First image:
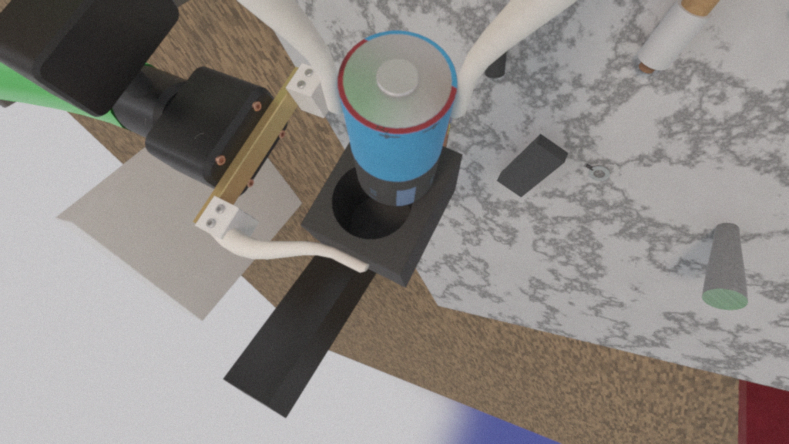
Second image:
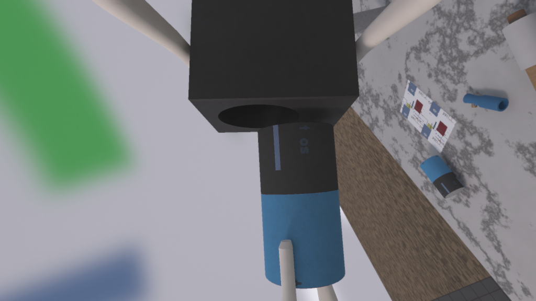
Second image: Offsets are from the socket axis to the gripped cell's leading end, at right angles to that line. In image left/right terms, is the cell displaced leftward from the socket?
No

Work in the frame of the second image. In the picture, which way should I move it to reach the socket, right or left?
left

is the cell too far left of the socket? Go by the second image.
no

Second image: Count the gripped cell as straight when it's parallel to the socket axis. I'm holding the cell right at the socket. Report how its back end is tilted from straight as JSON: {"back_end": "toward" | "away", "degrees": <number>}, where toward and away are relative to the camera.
{"back_end": "away", "degrees": 4.1}

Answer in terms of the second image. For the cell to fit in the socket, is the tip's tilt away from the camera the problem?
No

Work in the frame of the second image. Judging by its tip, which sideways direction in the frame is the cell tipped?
Left

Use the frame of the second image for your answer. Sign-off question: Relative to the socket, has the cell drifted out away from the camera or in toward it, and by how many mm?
Out away from the camera, 4.1 mm

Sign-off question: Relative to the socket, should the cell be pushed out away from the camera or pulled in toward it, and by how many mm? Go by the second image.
In toward the camera, 4.1 mm
